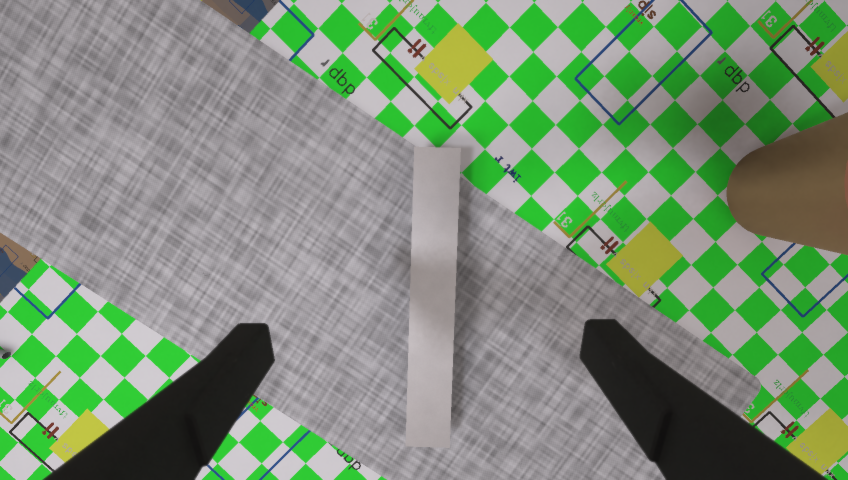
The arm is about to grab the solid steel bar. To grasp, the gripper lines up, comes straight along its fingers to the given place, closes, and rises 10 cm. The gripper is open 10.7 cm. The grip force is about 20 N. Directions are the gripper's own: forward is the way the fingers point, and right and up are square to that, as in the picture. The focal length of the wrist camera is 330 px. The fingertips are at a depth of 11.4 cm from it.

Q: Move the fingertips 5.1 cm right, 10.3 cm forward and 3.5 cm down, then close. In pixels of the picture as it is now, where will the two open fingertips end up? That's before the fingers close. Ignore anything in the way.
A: [423, 292] and [581, 290]

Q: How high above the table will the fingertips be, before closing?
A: 1.0 cm

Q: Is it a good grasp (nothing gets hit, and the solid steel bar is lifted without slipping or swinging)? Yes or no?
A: No

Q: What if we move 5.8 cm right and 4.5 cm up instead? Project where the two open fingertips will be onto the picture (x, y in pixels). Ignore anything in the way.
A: [439, 213] and [794, 208]
